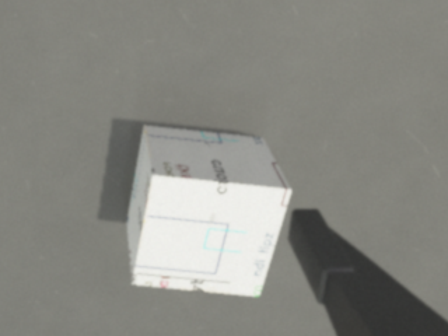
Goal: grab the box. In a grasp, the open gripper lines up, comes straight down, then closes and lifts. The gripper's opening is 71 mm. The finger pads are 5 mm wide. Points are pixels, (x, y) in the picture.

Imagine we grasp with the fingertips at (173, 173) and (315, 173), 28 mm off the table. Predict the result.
A finger hits the box on the way in.
